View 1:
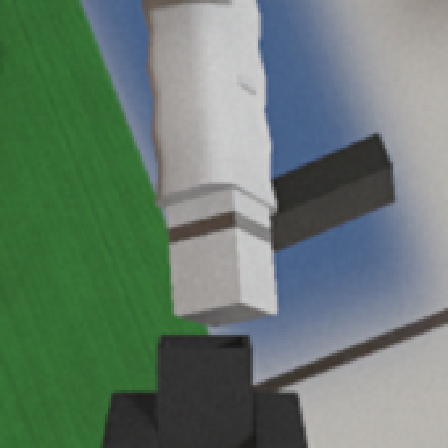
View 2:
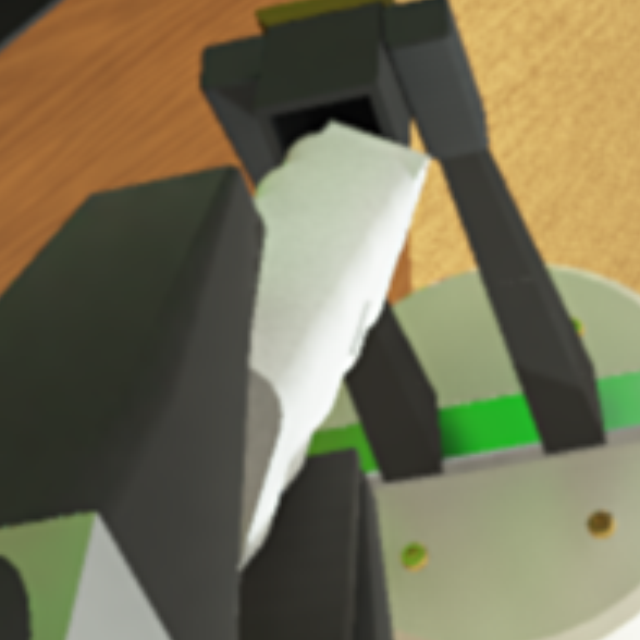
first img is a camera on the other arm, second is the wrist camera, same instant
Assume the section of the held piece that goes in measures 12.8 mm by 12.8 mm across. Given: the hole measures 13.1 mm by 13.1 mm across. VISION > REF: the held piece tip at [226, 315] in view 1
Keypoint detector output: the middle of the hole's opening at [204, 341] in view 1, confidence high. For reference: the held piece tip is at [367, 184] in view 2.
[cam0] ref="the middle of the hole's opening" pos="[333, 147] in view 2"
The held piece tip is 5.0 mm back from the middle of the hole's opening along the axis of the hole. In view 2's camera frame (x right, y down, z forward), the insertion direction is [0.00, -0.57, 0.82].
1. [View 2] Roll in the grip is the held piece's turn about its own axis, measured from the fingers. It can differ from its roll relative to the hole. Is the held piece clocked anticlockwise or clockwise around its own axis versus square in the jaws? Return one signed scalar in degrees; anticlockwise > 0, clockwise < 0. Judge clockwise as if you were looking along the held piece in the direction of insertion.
-29
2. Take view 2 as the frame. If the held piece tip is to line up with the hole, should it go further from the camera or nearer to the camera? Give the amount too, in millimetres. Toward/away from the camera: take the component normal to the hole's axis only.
1.8 mm nearer
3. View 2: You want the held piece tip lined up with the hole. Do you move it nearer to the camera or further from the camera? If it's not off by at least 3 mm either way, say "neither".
neither
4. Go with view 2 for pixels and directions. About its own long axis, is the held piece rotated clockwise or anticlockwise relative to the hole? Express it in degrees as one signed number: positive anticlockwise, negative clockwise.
-30
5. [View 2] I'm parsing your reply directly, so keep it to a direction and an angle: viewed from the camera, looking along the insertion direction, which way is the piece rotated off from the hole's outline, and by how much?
clockwise 30°
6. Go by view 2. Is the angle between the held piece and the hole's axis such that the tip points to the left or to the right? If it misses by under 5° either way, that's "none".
right
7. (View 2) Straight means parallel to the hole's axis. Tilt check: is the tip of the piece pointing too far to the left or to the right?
right
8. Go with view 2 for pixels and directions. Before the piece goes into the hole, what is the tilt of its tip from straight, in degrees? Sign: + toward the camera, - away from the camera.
-19°
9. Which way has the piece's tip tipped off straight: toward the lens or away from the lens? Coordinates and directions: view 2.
Away from the lens, by 19°.
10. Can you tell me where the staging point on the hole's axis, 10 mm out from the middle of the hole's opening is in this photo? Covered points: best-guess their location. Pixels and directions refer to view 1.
[204, 283]
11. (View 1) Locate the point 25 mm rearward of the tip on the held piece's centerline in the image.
[215, 173]
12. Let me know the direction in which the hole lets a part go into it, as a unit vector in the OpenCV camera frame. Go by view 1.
[0.00, 0.97, 0.22]
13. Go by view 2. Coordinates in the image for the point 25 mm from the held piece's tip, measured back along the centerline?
[320, 253]
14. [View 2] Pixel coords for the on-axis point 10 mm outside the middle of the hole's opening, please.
[329, 195]
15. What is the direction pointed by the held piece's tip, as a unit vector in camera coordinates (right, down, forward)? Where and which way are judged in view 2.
[0.16, -0.26, 0.95]
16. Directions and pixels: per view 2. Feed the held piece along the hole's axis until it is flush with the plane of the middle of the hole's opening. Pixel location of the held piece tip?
[368, 161]
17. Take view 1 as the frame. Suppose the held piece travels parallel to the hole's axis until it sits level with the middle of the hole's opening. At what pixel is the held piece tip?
[226, 344]
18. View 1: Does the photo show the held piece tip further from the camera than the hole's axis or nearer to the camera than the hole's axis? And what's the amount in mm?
3.2 mm nearer
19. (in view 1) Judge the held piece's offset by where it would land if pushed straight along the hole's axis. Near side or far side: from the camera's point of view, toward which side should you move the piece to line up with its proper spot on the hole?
Far side
